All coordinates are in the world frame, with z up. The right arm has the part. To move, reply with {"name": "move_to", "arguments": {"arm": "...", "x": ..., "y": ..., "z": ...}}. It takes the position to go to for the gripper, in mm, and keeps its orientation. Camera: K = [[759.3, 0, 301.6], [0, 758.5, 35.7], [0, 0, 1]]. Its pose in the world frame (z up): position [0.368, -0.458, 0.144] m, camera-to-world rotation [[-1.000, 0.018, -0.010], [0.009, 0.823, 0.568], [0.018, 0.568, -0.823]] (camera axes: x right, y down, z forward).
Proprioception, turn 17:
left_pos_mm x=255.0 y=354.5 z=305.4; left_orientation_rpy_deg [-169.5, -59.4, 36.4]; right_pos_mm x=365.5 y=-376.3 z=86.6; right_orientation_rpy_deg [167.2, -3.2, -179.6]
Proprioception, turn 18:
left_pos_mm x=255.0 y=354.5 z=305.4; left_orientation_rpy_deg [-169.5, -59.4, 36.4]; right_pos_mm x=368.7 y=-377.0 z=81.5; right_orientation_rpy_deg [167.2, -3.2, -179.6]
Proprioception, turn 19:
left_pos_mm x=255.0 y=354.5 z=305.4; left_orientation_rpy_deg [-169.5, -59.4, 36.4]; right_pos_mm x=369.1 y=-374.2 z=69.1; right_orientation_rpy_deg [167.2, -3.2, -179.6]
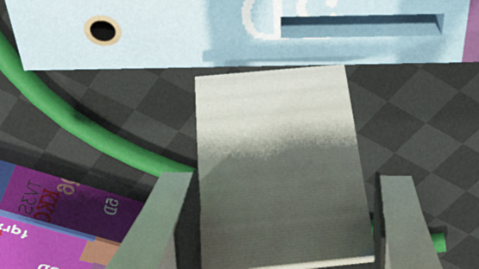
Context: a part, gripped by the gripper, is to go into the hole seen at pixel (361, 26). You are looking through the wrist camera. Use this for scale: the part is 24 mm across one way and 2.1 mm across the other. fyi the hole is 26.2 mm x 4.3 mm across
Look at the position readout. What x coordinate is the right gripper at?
369.1 mm
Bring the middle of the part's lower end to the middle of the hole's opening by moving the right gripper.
{"name": "move_to", "arguments": {"arm": "right", "x": 354.2, "y": -381.1, "z": 66.2}}
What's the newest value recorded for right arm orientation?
[167.2, -3.2, -179.6]
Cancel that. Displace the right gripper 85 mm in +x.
{"name": "move_to", "arguments": {"arm": "right", "x": 454.1, "y": -374.2, "z": 69.1}}
